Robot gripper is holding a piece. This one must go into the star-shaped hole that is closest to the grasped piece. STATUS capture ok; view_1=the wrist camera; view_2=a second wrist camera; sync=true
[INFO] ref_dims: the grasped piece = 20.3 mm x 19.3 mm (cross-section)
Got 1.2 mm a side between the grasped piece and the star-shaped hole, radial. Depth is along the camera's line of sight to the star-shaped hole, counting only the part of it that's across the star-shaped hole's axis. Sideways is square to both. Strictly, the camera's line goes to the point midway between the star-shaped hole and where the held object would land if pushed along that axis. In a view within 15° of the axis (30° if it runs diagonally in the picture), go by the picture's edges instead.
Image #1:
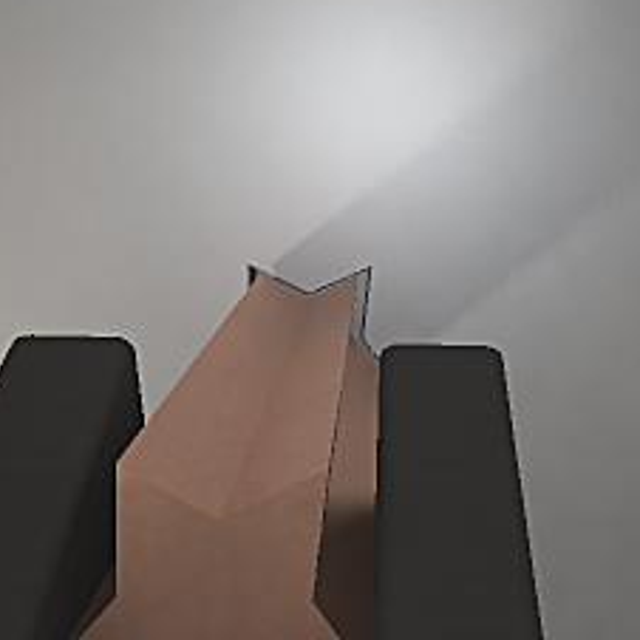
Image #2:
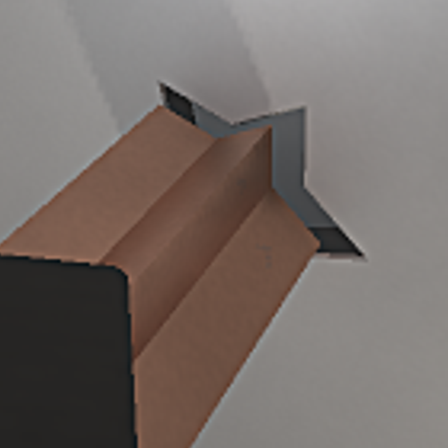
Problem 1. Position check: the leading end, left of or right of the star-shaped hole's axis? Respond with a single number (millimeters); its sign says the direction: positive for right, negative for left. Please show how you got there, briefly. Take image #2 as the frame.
Leading end at [222, 190], star-shaped hole at [238, 192]
Gap along the axis ≈ 1.1 mm
Pushed straight in, it lands at [226, 185]
Its miss has a component of 13.2 px left
Scale that way ≈ 10.3 px/mm
Offset = 13.2 / 10.3 = 1.3 mm
Answer: -1.3

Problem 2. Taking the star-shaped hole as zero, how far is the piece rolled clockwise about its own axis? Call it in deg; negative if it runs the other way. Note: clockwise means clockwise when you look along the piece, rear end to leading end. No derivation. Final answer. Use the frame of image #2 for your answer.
0
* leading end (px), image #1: [305, 347]
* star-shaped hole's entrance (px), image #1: [305, 356]
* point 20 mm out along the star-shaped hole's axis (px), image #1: [287, 414]
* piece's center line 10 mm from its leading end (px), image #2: [175, 245]
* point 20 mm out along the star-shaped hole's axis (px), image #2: [138, 312]
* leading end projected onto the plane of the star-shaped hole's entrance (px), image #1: [306, 345]
